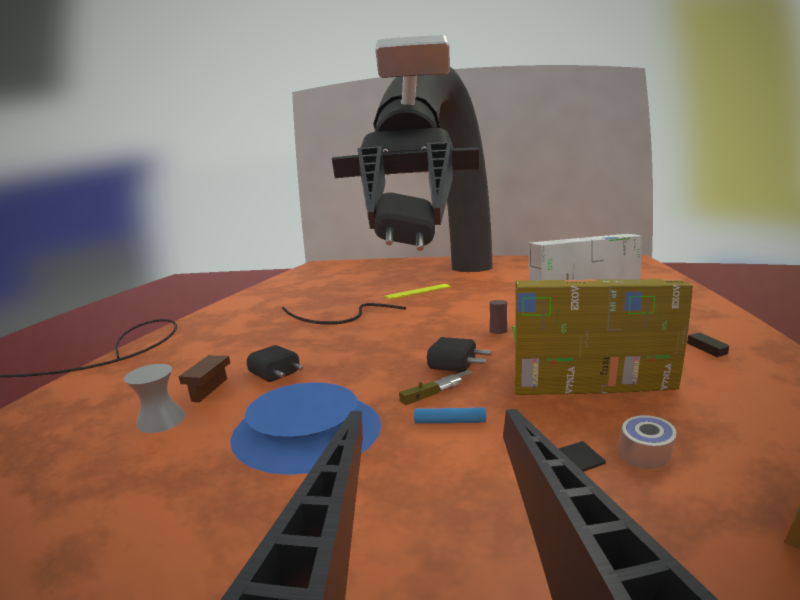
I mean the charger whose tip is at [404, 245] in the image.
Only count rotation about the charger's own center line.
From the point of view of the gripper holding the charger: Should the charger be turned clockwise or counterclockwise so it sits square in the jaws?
Clockwise

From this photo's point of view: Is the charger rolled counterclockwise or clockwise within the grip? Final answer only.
Clockwise
